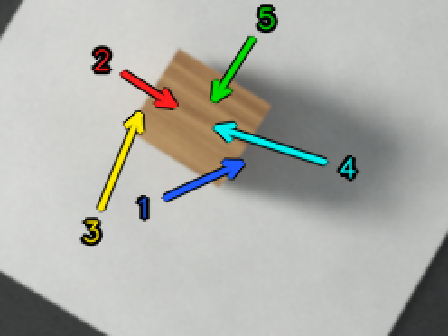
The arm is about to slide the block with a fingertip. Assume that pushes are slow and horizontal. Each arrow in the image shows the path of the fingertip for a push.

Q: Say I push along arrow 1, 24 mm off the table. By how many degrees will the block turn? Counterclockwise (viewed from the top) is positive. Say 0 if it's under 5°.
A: 30

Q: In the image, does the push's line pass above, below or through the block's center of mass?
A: Below it

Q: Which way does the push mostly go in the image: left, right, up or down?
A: right

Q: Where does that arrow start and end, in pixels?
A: From (165, 197) to (240, 163)
